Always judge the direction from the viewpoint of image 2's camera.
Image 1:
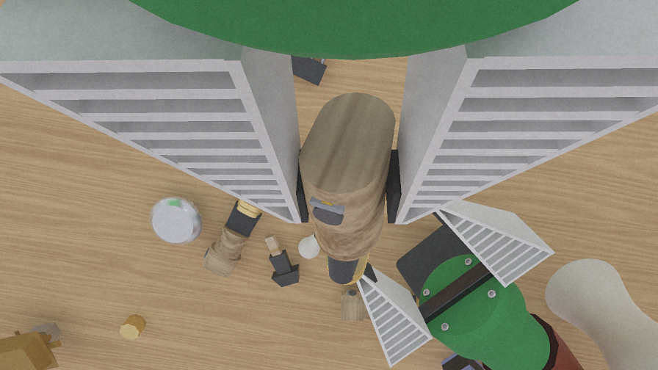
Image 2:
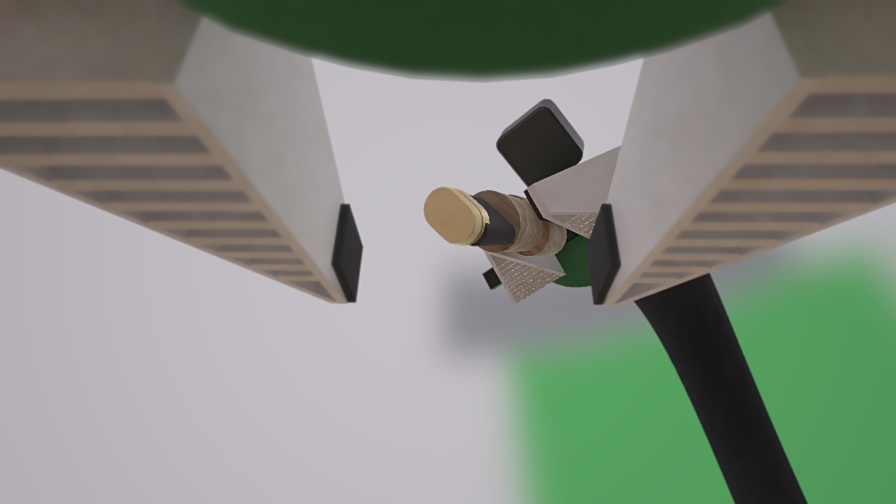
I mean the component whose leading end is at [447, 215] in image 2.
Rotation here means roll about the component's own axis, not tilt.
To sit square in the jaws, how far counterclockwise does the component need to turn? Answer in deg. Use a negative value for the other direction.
-19
